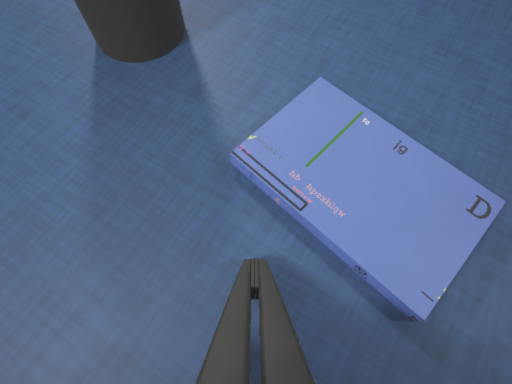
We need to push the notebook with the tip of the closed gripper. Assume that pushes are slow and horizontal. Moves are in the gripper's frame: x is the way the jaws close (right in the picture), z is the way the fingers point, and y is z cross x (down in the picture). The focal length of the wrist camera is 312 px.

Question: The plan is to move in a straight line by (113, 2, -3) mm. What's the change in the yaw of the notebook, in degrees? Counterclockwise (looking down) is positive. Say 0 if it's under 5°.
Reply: 23
